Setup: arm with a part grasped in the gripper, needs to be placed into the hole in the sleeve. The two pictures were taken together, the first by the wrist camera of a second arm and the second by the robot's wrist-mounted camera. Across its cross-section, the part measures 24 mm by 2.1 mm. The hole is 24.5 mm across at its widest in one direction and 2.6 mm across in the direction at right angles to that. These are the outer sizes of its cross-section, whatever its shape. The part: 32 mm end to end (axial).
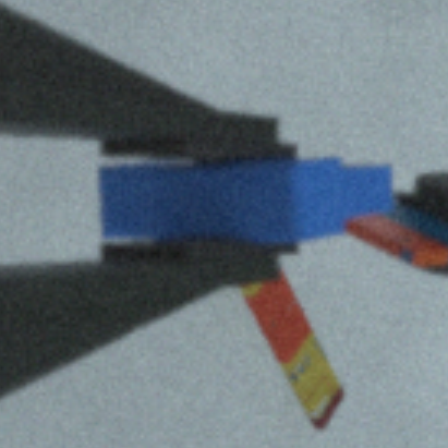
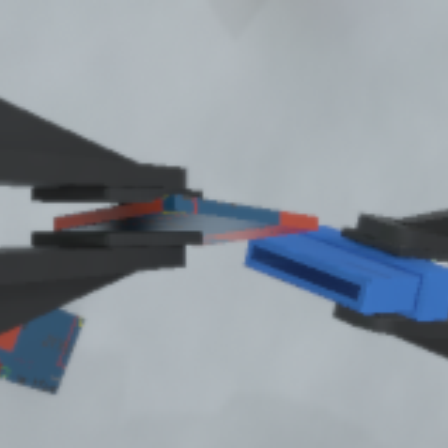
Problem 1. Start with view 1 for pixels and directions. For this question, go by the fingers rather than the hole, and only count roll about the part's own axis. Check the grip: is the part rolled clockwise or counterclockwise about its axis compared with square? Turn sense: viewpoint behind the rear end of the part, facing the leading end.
counterclockwise

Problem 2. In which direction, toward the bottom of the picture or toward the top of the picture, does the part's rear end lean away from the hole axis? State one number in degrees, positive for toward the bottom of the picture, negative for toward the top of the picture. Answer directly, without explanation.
5

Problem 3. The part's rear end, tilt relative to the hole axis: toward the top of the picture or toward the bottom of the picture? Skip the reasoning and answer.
down

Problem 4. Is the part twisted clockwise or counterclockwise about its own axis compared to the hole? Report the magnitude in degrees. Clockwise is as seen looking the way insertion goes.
counterclockwise, 22°

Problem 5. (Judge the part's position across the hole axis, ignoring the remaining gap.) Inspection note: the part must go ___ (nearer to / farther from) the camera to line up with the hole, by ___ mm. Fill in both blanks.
Nearer to, 1.7 mm

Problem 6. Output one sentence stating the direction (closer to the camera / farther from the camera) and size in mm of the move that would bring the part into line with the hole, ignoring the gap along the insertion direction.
Move it 1.7 mm closer to the camera.
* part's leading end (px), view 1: (347, 227)
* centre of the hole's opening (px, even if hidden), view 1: (303, 188)
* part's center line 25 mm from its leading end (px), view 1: (439, 223)
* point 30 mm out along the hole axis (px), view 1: (411, 175)
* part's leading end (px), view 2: (256, 232)
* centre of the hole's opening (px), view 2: (303, 271)
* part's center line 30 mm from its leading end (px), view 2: (121, 215)
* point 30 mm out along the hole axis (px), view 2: (170, 273)
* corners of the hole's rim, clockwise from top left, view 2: (253, 244), (360, 285), (357, 301), (250, 259)
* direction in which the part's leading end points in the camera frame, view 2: [0.44, 0.07, 0.90]
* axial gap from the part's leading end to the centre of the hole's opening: 12.3 mm
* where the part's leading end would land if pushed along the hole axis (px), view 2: (306, 233)
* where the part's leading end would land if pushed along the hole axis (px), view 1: (299, 236)
